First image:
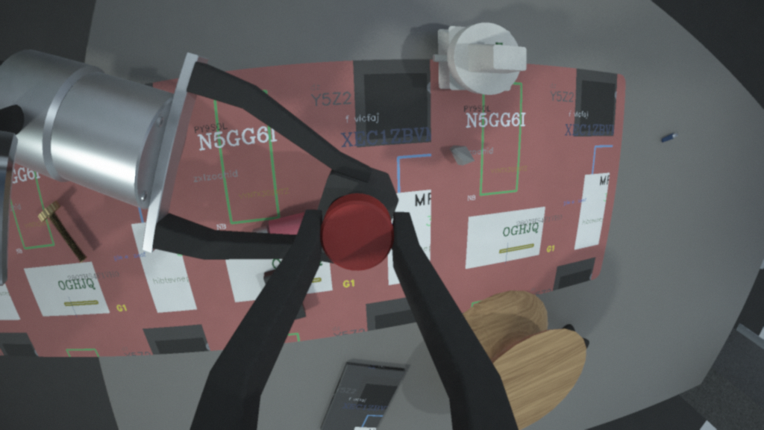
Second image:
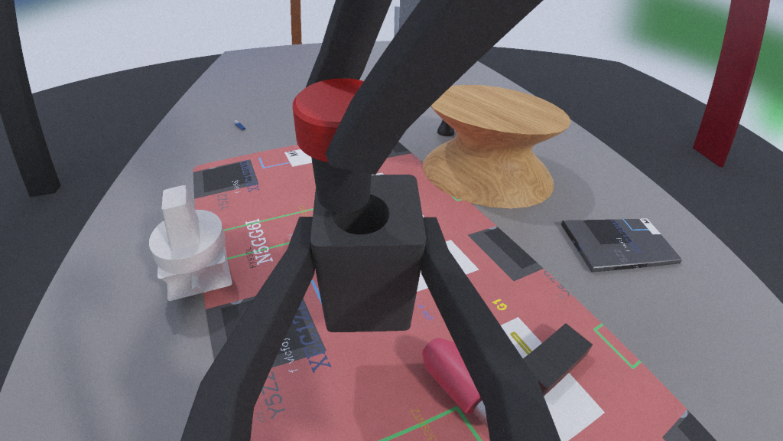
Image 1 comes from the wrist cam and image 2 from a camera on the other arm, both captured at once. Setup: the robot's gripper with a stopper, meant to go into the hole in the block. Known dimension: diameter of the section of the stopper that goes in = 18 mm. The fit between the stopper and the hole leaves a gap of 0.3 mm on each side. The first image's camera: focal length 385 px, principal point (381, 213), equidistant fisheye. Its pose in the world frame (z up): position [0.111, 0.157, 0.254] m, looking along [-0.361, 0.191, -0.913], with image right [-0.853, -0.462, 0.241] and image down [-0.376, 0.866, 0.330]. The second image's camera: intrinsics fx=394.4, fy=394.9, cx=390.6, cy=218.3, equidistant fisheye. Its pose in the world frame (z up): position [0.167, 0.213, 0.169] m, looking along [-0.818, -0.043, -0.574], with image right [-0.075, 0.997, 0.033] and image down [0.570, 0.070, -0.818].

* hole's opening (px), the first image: (347, 215)
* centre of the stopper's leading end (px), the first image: (358, 210)
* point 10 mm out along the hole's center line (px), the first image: (347, 222)
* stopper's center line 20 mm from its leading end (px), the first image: (357, 224)
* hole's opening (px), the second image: (360, 212)
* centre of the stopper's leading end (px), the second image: (343, 193)
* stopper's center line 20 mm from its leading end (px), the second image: (341, 142)
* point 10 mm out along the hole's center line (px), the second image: (360, 190)
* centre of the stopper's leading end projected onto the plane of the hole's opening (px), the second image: (344, 206)
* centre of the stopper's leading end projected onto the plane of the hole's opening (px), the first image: (358, 206)
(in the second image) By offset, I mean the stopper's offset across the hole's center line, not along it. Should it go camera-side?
Yes.
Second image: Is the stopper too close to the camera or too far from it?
Too far
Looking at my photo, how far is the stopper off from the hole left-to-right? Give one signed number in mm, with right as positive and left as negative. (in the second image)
-5.2 mm
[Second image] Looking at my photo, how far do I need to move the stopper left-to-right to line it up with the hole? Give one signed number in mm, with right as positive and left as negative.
+5.2 mm
